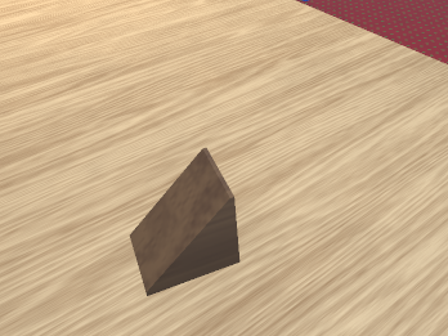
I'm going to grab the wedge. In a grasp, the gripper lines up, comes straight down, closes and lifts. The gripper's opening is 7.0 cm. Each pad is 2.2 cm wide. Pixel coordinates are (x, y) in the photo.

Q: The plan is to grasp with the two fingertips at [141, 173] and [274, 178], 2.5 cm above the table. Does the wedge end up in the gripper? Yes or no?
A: No
